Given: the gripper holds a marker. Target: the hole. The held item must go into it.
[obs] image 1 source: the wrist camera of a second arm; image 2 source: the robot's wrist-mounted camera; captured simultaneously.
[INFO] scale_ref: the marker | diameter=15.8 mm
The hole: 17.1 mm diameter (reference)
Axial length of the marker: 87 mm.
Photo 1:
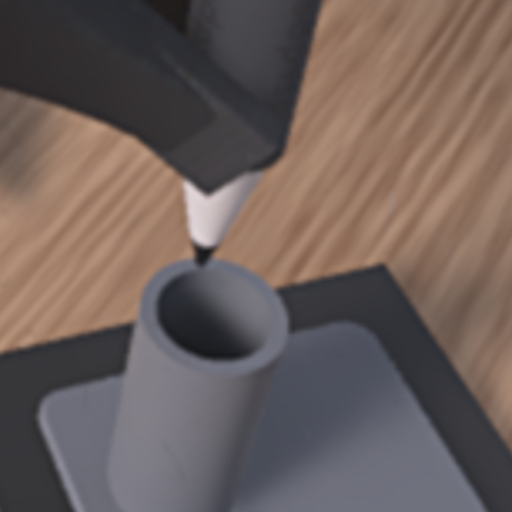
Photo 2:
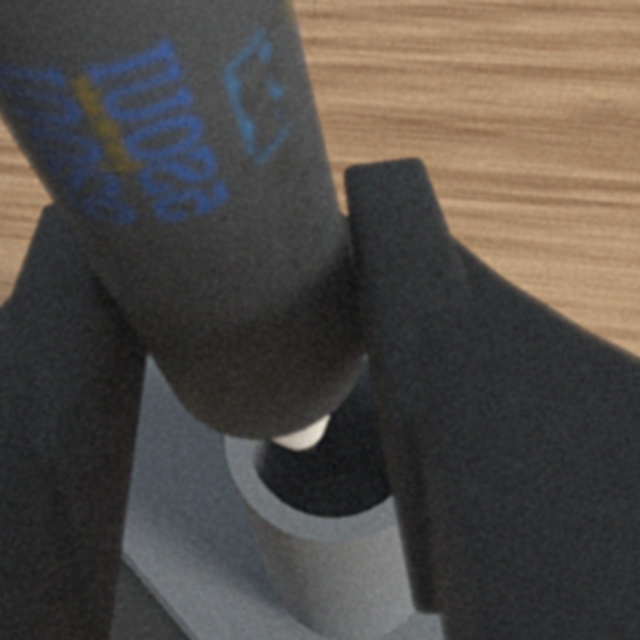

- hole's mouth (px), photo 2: (331, 432)
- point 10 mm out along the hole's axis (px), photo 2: (326, 392)
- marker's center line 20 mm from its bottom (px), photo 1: (223, 159)

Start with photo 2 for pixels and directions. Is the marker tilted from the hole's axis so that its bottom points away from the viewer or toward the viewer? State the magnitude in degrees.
away, 0.9 degrees

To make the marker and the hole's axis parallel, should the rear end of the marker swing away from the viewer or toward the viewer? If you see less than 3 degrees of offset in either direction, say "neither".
neither

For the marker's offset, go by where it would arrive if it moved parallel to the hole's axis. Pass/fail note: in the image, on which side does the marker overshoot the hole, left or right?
Left

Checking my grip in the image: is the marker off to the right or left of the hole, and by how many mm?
Left, 2.5 mm
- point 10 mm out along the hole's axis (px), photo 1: (225, 269)

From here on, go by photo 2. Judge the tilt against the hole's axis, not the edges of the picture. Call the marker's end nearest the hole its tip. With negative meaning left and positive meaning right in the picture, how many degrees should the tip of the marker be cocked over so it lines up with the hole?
-4.1°
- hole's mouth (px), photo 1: (213, 314)
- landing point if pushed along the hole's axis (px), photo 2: (312, 470)
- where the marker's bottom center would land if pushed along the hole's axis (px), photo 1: (193, 295)
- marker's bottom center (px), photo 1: (200, 264)
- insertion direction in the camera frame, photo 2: [0.12, 0.57, 0.81]

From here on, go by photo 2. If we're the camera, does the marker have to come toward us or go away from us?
away from us
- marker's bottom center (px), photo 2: (307, 445)
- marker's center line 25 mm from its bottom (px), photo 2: (262, 336)

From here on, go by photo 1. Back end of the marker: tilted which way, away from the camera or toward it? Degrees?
Away from the camera, 4.2°
